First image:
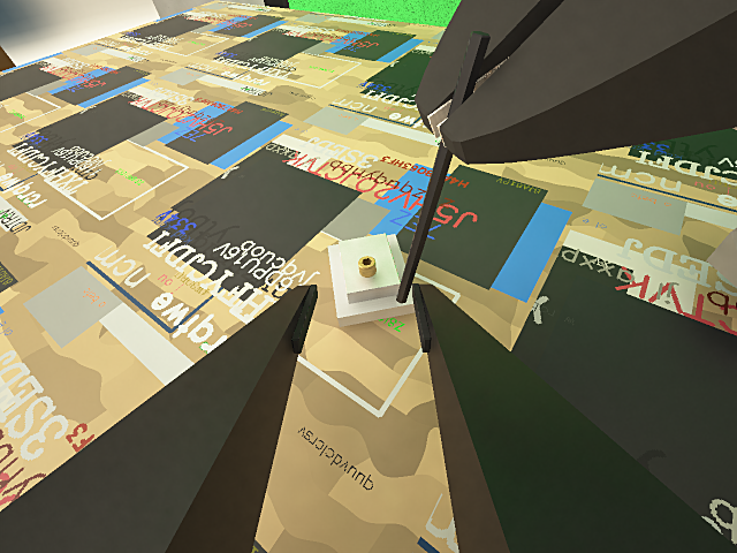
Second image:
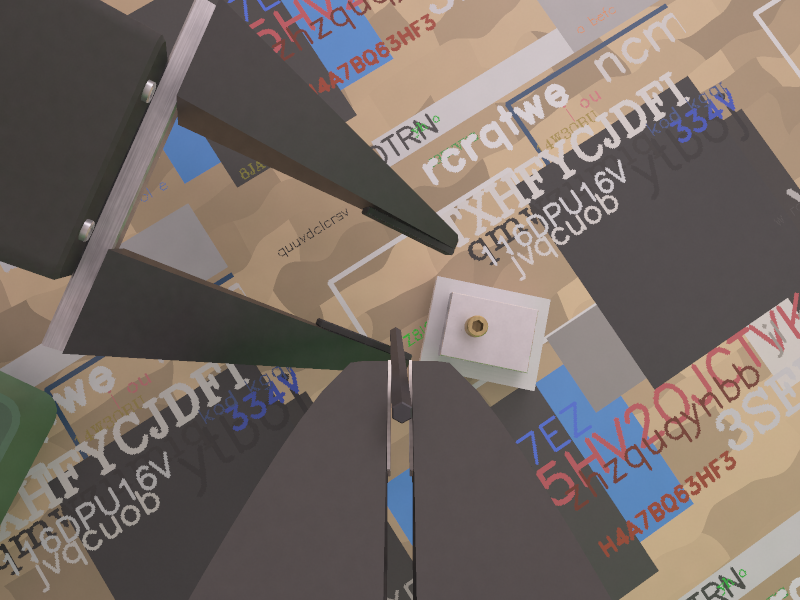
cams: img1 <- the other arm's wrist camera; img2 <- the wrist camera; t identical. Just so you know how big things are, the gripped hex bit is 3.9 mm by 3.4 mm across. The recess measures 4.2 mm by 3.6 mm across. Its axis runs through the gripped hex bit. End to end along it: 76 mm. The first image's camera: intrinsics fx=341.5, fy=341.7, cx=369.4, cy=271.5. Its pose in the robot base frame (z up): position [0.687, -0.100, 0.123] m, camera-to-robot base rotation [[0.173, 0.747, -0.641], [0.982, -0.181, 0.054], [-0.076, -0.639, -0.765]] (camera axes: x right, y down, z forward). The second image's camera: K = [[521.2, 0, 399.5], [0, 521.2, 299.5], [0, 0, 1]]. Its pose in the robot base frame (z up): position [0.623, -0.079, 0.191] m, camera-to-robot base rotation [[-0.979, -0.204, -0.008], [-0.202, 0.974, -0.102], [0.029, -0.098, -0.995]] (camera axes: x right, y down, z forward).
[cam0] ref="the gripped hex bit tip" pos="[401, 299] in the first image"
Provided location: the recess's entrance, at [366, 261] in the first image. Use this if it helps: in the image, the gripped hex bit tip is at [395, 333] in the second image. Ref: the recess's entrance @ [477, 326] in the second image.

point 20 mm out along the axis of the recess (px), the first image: [362, 224]
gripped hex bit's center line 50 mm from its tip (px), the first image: [441, 165]
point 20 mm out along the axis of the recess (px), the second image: [489, 322]
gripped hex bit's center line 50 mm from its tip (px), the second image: [398, 373]
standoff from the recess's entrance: 7 mm
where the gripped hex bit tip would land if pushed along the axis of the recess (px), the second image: [395, 333]
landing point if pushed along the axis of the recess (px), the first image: [401, 311]
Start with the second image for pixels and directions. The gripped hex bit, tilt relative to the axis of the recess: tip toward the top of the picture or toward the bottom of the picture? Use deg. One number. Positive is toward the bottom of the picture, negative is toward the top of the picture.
-12
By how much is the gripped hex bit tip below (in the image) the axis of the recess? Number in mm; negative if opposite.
3
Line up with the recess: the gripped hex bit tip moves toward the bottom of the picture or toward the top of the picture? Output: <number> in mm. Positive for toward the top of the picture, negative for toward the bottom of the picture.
3
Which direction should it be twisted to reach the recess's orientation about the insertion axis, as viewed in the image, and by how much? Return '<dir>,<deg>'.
clockwise,12
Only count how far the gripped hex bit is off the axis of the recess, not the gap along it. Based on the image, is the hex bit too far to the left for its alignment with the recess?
Yes
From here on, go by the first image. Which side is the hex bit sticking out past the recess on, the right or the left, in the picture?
right
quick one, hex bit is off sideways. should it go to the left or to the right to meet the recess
to the left
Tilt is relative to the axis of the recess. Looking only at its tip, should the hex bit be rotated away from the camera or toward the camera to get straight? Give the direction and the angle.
Away from the camera, 4°
